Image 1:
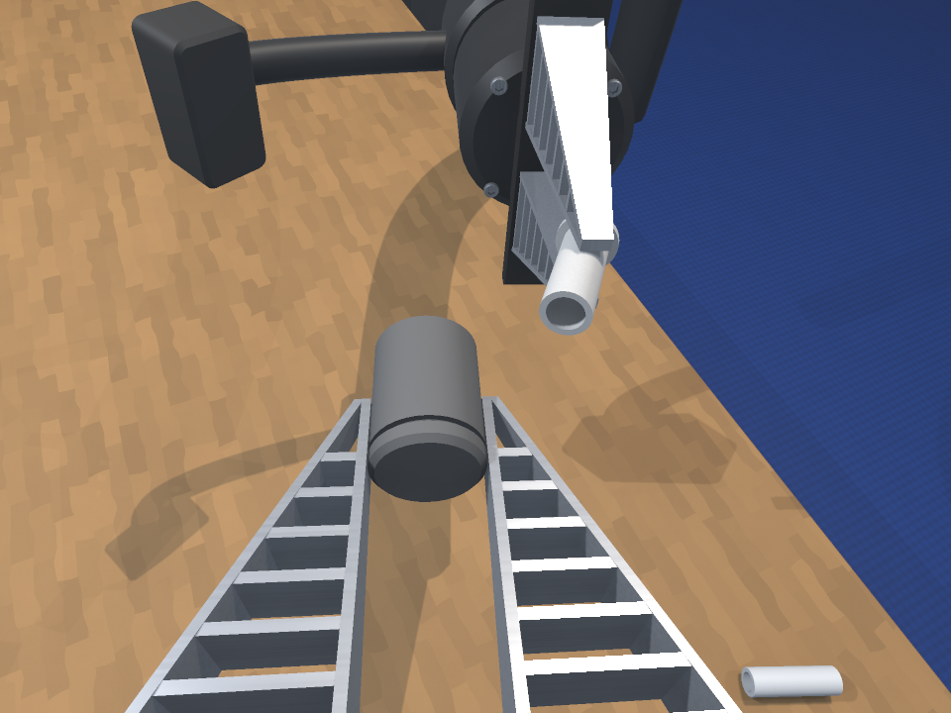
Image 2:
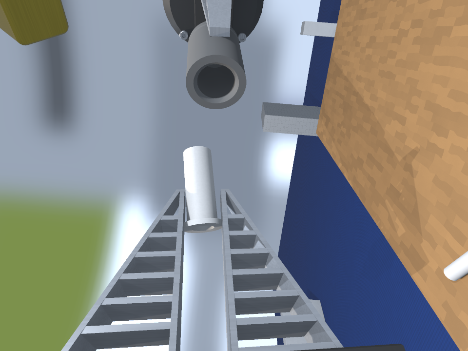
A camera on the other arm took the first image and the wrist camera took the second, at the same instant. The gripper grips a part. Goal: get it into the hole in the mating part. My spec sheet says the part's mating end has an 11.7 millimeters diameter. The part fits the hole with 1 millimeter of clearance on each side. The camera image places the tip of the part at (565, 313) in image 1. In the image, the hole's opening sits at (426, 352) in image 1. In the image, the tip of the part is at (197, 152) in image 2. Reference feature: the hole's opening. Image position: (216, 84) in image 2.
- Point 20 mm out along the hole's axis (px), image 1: (425, 292)
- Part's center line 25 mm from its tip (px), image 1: (583, 254)
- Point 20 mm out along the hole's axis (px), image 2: (218, 117)
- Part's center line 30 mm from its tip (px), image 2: (202, 222)
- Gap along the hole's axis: 4 mm
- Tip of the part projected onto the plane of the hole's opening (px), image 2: (197, 146)
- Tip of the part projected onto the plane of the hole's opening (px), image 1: (568, 326)
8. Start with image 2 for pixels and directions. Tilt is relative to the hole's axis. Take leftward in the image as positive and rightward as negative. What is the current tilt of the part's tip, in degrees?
4°
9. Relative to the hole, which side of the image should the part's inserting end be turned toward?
Right
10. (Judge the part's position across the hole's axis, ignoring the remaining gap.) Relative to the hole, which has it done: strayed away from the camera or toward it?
away
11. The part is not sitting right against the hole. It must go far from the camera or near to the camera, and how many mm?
Near to the camera, by 30 mm.
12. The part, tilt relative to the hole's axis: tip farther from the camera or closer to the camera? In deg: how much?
Closer, 20°
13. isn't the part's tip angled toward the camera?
yes
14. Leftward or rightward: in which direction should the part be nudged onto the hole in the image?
Rightward
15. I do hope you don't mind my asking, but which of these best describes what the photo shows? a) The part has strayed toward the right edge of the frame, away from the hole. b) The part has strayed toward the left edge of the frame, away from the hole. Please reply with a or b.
b
